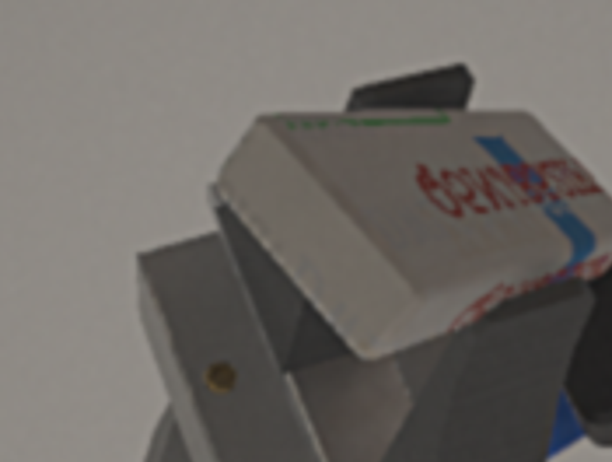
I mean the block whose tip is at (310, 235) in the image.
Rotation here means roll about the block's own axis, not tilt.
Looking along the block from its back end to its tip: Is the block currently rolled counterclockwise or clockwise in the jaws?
Clockwise

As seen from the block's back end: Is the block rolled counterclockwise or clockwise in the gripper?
Clockwise

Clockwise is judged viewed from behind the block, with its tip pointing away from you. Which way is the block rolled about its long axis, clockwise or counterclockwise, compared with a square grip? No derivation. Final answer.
Clockwise
